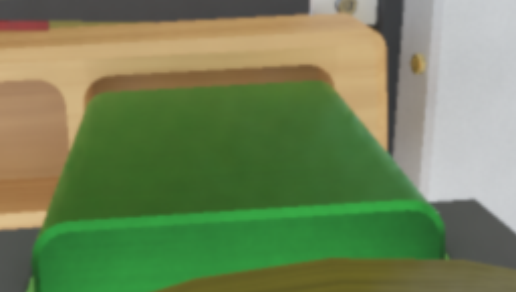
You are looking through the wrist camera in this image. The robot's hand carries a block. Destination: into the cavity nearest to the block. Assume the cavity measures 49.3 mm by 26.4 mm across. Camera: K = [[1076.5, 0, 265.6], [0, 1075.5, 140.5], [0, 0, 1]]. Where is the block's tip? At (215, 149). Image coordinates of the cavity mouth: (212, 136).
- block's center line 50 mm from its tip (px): (230, 232)
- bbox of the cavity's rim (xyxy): [80, 62, 338, 208]
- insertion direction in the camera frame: [-0.09, -0.23, 0.97]
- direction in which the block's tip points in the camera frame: [-0.09, -0.23, 0.97]
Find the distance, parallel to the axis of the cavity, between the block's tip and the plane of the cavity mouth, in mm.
Can't tell exactly from nearly end-on: roughly 0 to 20 mm. A side view would help.
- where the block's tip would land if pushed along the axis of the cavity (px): (212, 136)
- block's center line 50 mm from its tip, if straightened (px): (231, 232)
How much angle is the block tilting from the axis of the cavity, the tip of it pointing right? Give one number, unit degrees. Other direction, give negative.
0
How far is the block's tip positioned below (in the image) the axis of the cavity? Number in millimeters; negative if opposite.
0.0
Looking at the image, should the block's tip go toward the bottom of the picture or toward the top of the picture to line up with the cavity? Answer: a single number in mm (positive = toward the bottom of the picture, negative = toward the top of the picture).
0.0
